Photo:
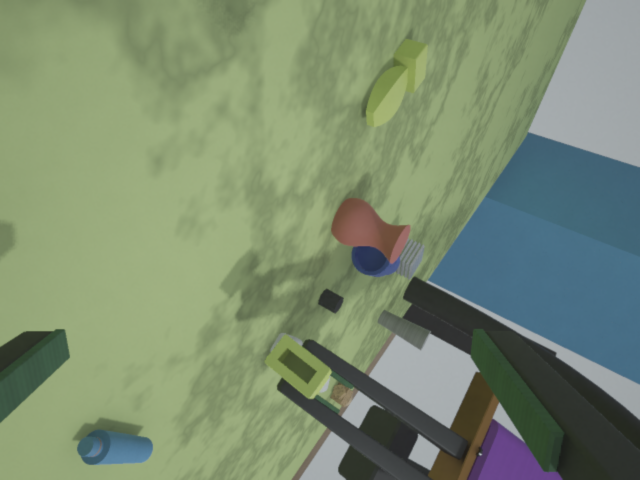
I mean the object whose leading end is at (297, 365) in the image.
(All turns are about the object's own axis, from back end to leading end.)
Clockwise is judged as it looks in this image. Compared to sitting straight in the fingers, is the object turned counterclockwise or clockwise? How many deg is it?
5° clockwise
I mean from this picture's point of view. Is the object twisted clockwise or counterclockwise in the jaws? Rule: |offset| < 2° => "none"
clockwise
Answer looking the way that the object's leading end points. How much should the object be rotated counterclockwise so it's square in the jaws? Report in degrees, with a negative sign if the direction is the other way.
-5
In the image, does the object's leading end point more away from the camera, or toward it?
toward
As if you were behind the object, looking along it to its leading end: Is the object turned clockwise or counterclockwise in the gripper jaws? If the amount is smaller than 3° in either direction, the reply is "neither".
counterclockwise
